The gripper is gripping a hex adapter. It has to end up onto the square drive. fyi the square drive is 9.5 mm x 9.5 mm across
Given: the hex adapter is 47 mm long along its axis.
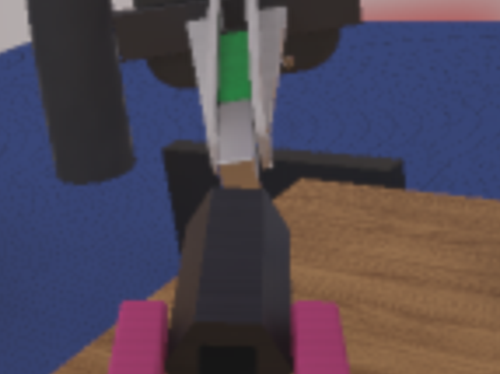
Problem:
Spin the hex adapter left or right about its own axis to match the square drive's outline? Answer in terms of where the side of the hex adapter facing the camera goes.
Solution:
left
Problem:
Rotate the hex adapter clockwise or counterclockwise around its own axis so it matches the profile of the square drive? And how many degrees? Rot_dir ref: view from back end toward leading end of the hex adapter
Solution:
counterclockwise, 10 degrees
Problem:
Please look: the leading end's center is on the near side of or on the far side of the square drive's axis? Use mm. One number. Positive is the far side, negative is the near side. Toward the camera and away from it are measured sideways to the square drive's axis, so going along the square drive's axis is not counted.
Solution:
-2.9
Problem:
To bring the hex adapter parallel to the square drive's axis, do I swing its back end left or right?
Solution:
right
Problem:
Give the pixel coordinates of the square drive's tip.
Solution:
(238, 177)
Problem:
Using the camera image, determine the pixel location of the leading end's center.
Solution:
(238, 226)
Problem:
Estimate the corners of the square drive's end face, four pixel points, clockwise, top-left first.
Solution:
(218, 164), (252, 159), (257, 189), (224, 194)
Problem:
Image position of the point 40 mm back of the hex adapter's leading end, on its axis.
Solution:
(229, 343)
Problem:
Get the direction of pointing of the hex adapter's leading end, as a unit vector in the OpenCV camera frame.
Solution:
[0.04, -0.38, 0.92]
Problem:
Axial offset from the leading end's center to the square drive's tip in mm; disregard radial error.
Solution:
29.3 mm
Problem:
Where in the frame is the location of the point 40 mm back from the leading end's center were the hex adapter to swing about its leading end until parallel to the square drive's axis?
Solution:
(239, 341)
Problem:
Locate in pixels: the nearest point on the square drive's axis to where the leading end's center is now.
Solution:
(239, 238)
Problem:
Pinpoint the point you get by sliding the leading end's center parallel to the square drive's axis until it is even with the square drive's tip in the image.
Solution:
(237, 166)
